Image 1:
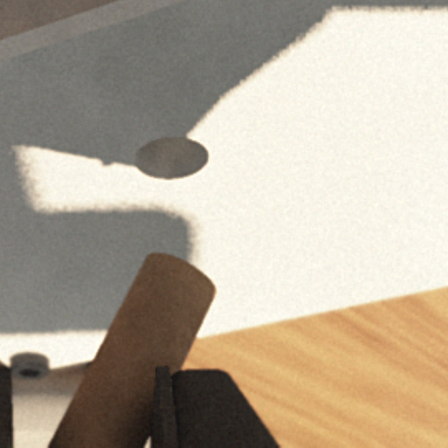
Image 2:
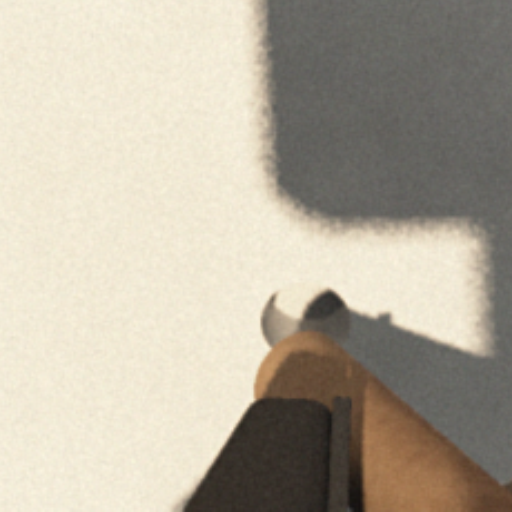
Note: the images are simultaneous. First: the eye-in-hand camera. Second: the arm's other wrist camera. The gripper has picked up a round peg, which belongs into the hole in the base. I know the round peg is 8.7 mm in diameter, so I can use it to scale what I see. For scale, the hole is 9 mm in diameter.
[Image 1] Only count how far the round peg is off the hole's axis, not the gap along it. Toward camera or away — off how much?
2.7 mm away from the camera.
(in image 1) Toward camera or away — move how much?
2.7 mm toward the camera.
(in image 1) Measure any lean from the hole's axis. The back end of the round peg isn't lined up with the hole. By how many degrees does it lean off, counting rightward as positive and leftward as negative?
-29°
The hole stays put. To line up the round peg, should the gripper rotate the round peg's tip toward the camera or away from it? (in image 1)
Rotate the tip 2° away from the camera.
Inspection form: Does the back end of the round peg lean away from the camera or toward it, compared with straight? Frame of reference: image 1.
The back end leans 2° away from the camera.
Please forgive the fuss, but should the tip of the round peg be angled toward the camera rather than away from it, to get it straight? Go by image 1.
No
